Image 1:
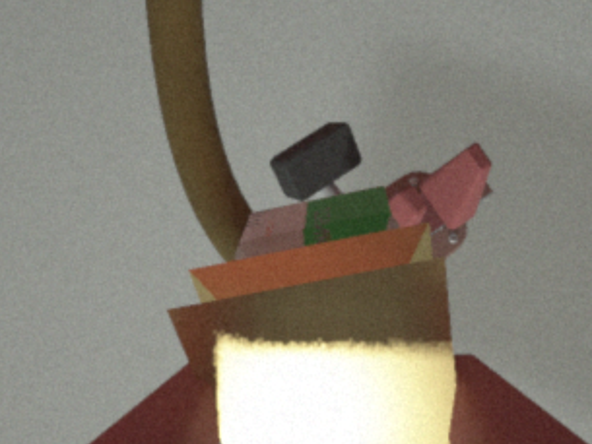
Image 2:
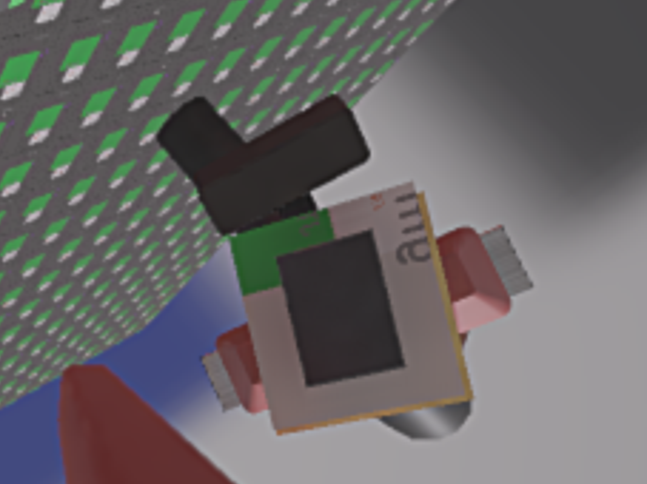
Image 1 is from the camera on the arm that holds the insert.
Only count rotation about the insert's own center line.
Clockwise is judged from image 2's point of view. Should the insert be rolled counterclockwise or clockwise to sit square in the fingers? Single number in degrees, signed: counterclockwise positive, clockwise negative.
11
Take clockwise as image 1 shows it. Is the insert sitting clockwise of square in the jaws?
no
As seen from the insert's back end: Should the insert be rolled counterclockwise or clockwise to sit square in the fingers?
clockwise
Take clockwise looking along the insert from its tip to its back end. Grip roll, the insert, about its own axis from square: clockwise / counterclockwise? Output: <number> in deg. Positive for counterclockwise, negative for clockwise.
-11
